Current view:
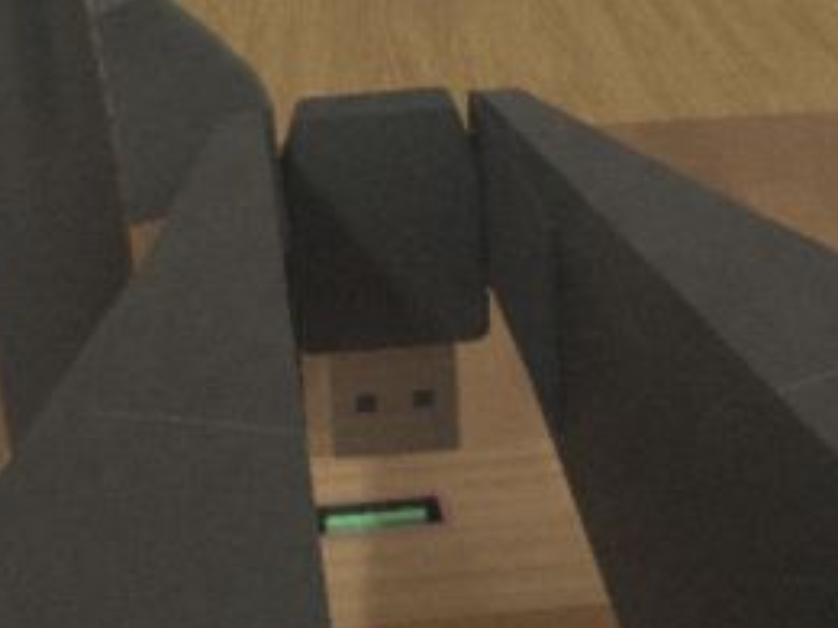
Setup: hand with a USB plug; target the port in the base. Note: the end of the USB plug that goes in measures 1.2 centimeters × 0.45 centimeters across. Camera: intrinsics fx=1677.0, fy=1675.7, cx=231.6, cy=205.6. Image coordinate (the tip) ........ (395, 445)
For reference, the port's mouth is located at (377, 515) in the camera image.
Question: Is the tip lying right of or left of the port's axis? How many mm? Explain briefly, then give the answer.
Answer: Tip at (395, 445), port at (377, 515)
Gap along the axis ≈ 7.5 mm
Pushed straight in, it lands at (398, 513)
Its miss has a component of 21.9 px right
Scale that way ≈ 10.36 px/mm
Offset = 21.9 / 10.36 = 2.1 mm
Answer: Right, 2.1 mm

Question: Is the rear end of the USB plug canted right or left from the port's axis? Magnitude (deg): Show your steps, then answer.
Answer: Tip at (395, 445)
30 mm back along its center line: (377, 144)
If it were straight, that would be at (381, 150)
The difference has a component of 3.6 px left
At about 11.27 px/mm, that's 3.6 / 11.27 = 0.3 mm
Its rear end leans asin(0.3 / 30) = 1° that way, so its tip points right
Answer: Left, 1°

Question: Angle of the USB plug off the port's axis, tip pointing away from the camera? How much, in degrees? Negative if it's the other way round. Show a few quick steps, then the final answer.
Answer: If it were straight, the USB plug would be seen about 60° from end-on
It's seen about 63° from end-on
Its rear end leans 63 - 60 = 3° away from the camera, so its tip points toward the camera
Answer: -3

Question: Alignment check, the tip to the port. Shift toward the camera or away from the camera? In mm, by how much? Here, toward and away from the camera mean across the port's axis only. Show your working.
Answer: Tip at (395, 445), port at (377, 515)
Gap along the axis ≈ 7.5 mm
Pushed straight in, it lands at (398, 513)
Its miss has a component of 1.3 px away from the camera
Scale that way ≈ 5.66 px/mm
Offset = 1.3 / 5.66 = 0.2 mm
Answer: Toward, 0.2 mm
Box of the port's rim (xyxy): [310, 495, 445, 535]
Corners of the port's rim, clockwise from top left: (310, 507), (437, 495), (445, 523), (315, 535)
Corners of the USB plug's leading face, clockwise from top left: (331, 440), (455, 429), (461, 450), (334, 461)
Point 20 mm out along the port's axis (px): (366, 330)
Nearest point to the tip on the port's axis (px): (373, 447)
